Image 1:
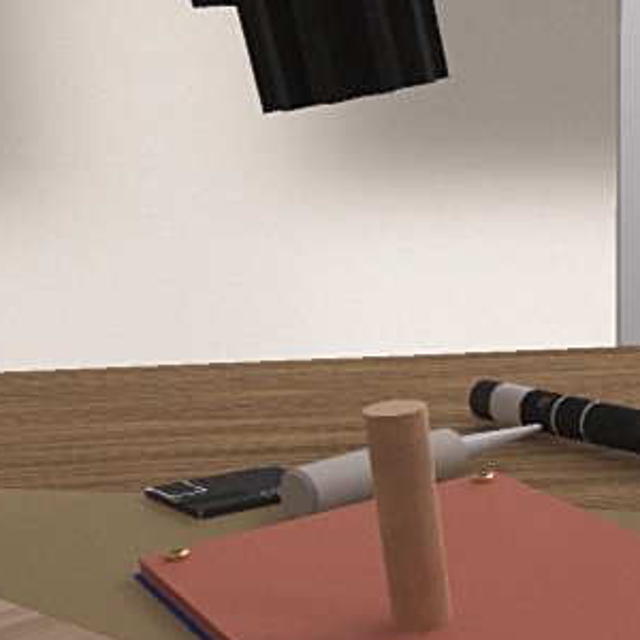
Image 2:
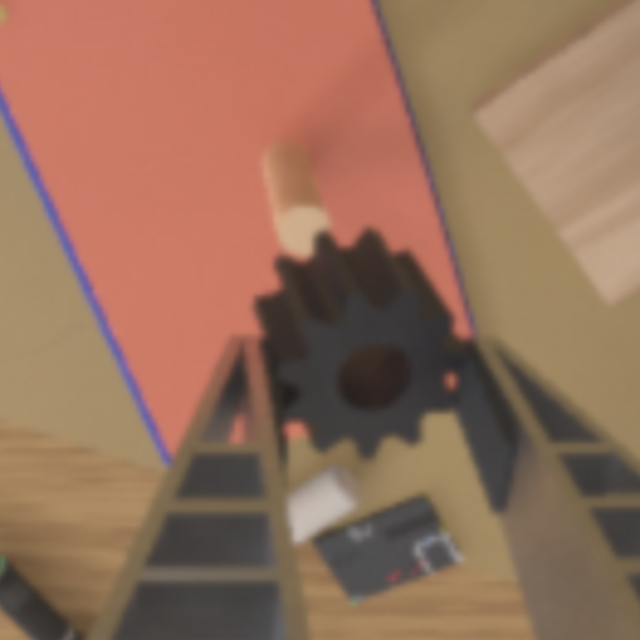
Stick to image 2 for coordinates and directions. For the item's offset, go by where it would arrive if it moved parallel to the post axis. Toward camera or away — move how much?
7.7 mm away from the camera.

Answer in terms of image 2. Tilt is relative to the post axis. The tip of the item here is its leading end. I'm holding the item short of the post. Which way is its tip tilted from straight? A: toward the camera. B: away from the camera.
A

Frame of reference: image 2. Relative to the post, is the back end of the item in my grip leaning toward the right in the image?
Yes

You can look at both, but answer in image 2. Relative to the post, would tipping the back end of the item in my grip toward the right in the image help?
No

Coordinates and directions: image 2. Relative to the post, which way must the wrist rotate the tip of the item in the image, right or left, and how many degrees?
Right, 5 degrees

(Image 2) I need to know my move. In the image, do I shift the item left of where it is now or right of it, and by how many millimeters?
Left of it, 2.3 mm

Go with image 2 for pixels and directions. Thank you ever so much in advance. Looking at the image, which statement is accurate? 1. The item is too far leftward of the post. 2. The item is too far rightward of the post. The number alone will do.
2

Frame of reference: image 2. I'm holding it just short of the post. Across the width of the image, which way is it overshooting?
To the right.
